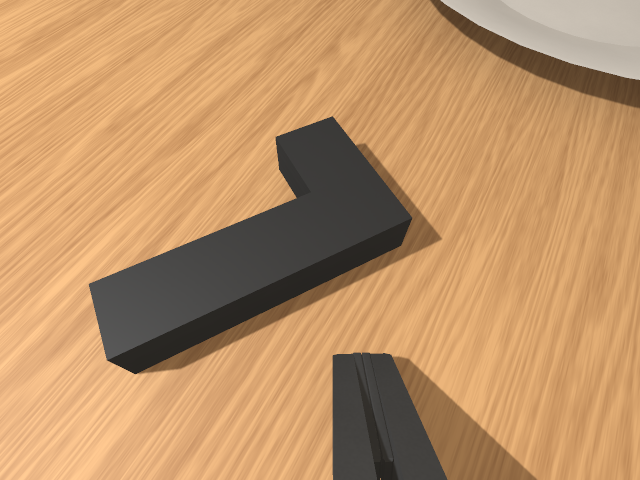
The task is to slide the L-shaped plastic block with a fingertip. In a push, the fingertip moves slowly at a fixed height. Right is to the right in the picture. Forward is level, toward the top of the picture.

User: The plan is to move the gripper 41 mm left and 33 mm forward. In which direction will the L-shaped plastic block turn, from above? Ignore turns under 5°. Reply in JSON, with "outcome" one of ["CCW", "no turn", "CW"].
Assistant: {"outcome": "CW"}
